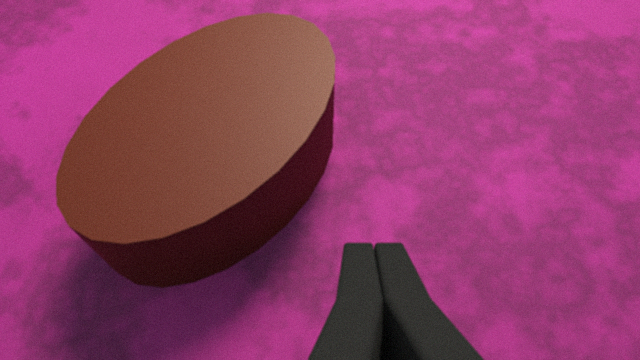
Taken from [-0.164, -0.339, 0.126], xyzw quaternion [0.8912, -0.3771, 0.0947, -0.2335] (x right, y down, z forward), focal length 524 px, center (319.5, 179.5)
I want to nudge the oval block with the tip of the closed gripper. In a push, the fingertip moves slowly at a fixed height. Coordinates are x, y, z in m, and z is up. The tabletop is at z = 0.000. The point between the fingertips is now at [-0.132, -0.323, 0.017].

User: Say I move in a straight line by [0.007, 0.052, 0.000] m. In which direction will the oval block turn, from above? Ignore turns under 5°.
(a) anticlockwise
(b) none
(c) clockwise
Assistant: a
